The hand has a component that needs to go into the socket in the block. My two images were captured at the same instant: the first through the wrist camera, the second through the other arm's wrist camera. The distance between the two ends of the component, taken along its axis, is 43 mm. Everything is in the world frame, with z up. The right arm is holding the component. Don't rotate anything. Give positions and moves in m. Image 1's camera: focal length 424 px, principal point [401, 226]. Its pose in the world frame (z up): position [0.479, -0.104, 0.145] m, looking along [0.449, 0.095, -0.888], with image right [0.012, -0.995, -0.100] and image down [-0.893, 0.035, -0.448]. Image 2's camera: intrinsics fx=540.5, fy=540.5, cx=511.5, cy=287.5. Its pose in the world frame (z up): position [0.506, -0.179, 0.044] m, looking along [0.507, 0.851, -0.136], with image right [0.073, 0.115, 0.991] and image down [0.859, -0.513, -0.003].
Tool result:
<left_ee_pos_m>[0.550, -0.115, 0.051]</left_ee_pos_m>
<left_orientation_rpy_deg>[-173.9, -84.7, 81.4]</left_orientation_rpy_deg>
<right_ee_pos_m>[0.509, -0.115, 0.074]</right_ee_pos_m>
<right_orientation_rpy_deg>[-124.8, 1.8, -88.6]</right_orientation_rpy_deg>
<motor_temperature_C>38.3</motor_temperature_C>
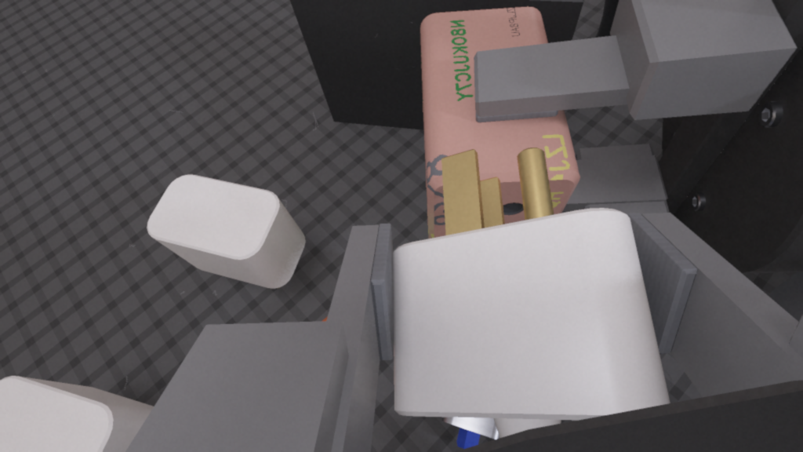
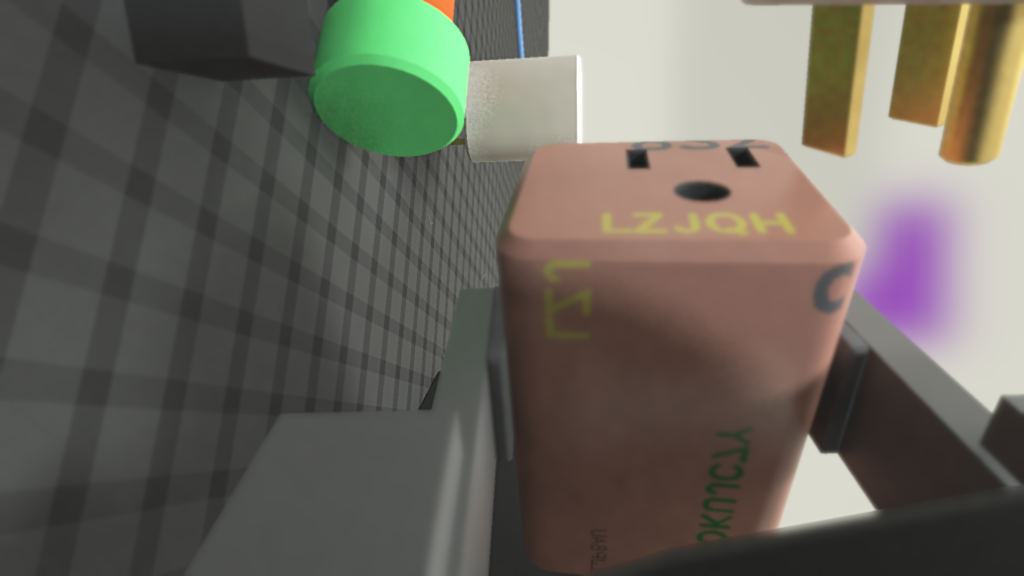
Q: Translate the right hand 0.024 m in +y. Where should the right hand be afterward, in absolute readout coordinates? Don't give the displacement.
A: [0.509, -0.091, 0.074]
